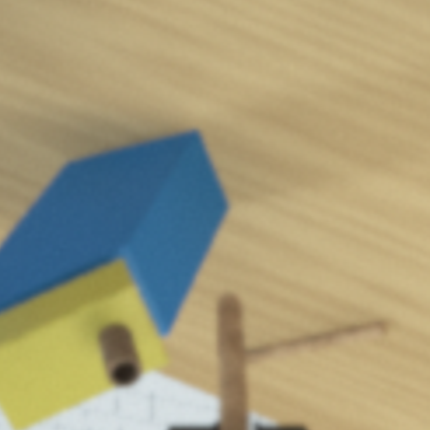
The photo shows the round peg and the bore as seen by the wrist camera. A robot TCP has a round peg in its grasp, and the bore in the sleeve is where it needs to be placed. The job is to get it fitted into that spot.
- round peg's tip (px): (228, 295)
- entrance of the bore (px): (125, 373)
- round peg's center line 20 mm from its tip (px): (231, 349)
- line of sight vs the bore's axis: 31°
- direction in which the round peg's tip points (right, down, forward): [0.00, -0.55, 0.84]
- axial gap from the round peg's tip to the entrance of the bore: 16 mm
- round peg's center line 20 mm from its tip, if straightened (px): (252, 337)
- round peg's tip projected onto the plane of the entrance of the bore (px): (212, 266)
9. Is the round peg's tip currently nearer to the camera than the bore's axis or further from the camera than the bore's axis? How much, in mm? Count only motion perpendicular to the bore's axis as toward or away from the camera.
18 mm nearer
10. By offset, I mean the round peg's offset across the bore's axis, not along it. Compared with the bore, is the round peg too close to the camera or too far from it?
Too close
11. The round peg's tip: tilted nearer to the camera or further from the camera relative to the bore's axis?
nearer
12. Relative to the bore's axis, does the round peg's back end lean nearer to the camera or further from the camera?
further
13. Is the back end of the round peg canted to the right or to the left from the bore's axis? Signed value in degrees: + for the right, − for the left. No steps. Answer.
-14
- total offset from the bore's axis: 35 mm
